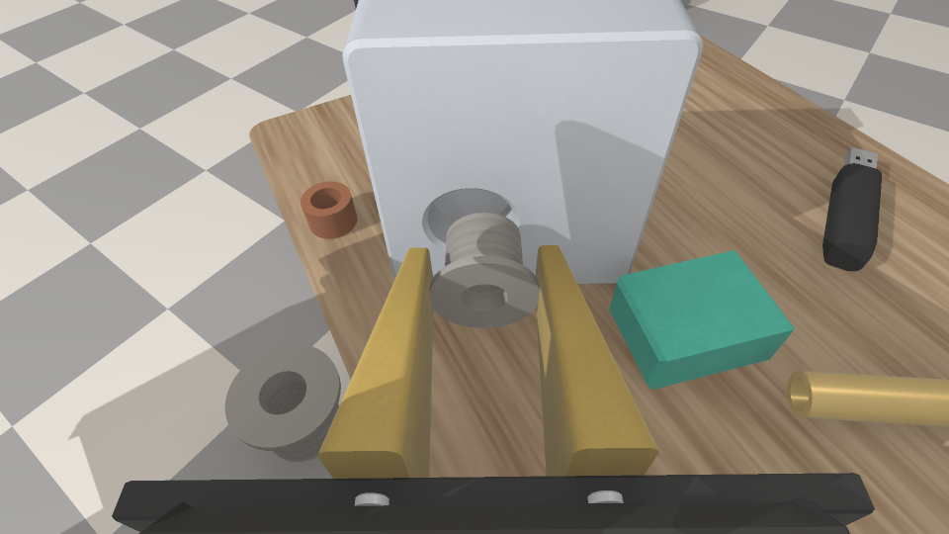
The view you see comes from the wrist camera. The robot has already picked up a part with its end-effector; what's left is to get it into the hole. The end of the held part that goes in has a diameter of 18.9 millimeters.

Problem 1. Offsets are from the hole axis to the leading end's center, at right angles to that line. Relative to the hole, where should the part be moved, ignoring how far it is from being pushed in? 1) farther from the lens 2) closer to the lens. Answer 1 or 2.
1
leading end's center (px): (483, 238)
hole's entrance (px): (471, 224)
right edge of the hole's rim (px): (514, 224)
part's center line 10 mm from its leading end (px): (483, 269)
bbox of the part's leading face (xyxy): [446, 212, 520, 262]
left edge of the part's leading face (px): (446, 239)
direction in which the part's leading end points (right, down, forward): [0.00, -0.78, 0.63]
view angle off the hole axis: 46.2°
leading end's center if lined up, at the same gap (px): (471, 241)
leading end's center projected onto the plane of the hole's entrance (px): (483, 222)
